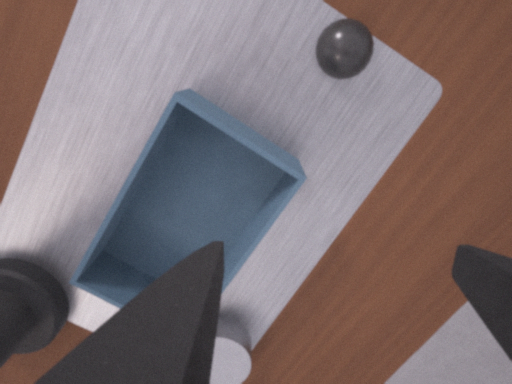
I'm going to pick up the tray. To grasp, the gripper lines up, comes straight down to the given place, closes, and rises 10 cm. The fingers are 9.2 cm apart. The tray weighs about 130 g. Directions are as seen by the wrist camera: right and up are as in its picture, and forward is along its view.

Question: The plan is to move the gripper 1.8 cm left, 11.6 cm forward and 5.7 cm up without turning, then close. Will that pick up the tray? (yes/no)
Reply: yes

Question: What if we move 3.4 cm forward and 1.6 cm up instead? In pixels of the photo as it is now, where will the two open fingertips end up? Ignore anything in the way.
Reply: (230, 211) and (415, 214)

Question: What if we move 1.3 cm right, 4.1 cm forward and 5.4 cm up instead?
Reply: (256, 137) and (435, 139)
